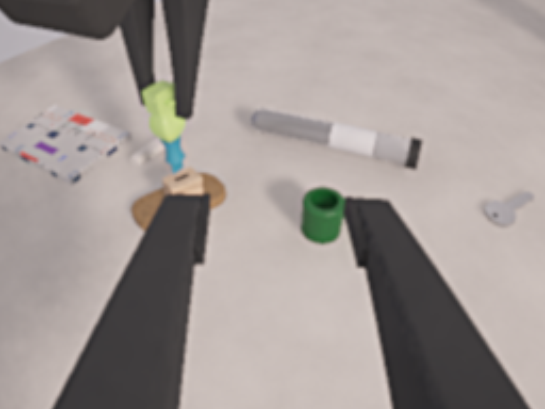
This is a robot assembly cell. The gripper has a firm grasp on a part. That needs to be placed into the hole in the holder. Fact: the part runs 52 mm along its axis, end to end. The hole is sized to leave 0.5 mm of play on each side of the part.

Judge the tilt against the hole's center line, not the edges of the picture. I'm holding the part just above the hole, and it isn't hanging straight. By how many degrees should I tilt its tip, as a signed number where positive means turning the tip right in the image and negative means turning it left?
-5°
